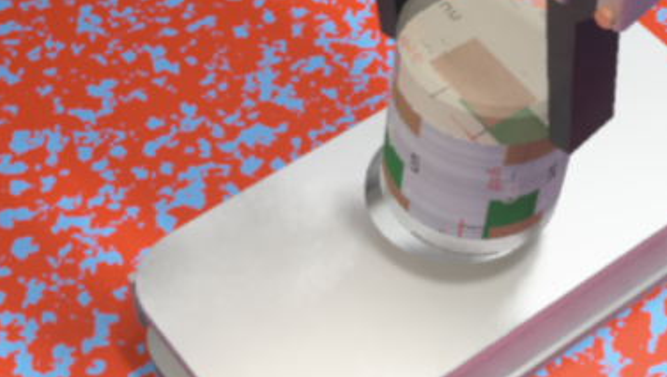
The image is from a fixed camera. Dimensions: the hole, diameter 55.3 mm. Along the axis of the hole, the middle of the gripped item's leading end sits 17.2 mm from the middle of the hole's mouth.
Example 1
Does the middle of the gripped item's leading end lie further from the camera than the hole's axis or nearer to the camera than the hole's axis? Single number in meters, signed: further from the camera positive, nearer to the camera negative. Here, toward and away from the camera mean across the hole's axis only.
-0.0122

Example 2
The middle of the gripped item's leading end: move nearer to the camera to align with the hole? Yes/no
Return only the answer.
No

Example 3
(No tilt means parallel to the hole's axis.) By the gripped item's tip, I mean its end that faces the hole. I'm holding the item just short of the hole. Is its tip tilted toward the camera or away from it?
Away from the camera.

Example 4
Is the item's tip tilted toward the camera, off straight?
No.

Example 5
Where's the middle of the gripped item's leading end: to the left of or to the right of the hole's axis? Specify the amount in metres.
Right, 0.0034 m

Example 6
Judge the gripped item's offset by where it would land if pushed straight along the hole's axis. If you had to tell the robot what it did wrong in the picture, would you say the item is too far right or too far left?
I'd say it's too far right.

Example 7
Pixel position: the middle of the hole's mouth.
[457, 186]

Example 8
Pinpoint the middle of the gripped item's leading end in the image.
[469, 183]

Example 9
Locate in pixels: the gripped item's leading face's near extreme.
[467, 253]

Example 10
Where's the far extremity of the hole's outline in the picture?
[460, 115]

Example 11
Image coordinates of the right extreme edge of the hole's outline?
[551, 189]

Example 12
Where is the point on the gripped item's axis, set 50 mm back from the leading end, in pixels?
[491, 69]

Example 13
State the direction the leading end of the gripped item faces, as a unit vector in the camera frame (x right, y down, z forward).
[-0.09, 0.65, 0.75]

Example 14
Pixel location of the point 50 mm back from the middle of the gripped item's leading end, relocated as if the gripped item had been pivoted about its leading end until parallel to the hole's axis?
[473, 64]

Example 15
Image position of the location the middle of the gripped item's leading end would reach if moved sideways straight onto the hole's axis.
[458, 149]

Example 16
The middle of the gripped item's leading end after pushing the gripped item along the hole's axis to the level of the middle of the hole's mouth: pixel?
[468, 220]
